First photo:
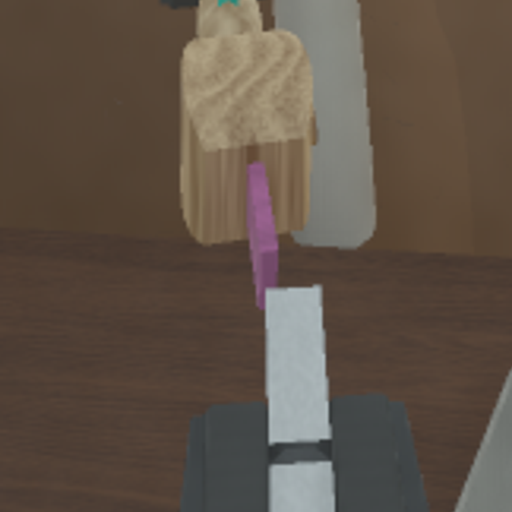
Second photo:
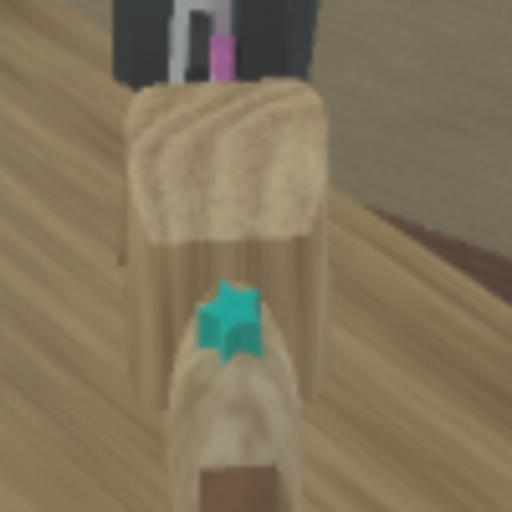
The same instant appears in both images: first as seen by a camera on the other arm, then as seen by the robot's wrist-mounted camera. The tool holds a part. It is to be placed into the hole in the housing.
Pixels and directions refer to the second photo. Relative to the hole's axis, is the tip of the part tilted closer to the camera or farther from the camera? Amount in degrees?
Closer, 14°
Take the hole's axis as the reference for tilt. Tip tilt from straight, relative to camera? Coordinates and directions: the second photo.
14° toward the camera.
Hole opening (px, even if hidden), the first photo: (292,315)
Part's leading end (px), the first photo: (268,280)
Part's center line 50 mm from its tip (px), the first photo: (226,6)
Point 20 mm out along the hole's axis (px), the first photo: (285,144)
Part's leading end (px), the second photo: (221,73)
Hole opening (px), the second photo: (199,59)
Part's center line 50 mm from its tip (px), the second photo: (236,492)
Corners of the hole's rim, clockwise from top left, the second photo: (190,11), (213,13), (208,108), (184,105)
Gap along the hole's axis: 3.9 mm
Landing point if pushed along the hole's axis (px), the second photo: (224,61)
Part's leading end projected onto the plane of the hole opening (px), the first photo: (269,317)
